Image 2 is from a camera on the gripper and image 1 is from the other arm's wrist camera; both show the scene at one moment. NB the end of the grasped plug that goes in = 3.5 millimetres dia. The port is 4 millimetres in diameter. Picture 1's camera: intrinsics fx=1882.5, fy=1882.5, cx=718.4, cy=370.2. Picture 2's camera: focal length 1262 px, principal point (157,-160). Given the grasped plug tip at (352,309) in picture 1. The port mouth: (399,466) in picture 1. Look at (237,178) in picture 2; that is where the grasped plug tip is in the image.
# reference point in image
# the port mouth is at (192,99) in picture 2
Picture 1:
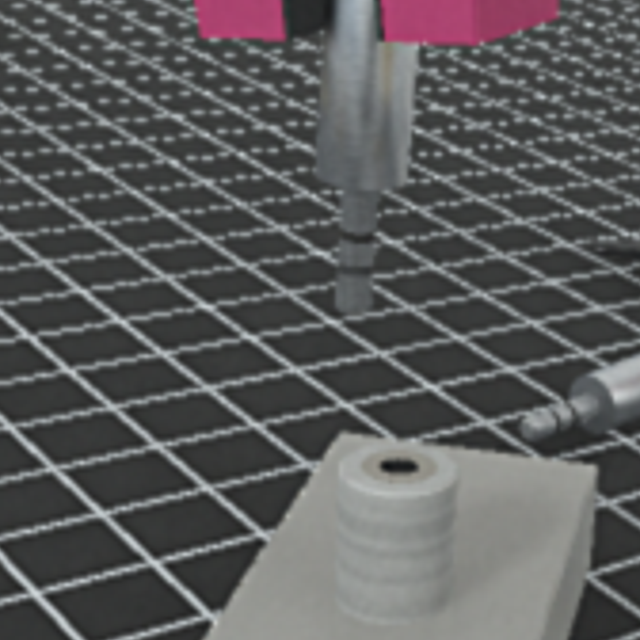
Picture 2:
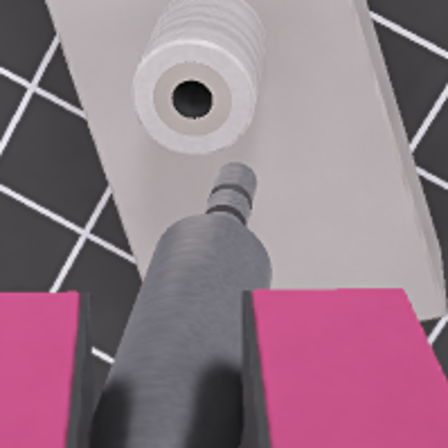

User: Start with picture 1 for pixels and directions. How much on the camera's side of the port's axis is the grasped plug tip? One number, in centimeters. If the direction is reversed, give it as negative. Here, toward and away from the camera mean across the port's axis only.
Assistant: -0.26
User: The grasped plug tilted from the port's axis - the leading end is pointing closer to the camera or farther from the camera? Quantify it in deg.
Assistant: 1° farther
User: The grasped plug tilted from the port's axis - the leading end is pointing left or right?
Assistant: Left
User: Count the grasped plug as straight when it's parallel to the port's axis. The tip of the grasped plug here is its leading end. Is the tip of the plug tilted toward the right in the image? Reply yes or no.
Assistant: no
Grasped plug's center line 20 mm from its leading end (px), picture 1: (365,116)
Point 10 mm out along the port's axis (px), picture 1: (403,376)
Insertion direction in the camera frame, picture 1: [-0.10, 0.92, 0.38]
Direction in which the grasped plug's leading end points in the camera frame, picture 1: [-0.14, 0.91, 0.39]
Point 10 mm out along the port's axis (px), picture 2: (178,146)
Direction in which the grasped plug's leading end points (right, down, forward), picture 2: [0.19, -0.22, 0.96]
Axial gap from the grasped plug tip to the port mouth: 1.59 cm
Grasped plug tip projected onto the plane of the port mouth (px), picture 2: (252,99)
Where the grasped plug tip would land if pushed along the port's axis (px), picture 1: (347,454)
